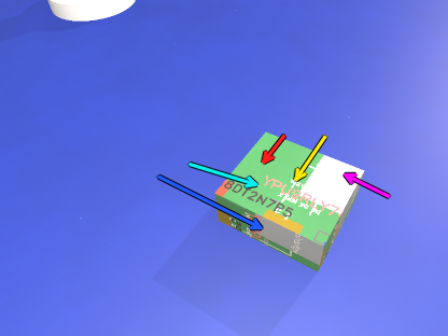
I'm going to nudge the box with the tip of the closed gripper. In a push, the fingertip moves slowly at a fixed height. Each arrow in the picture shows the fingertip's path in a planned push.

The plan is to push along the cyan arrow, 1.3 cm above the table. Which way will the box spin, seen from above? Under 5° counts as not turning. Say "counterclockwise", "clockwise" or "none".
none
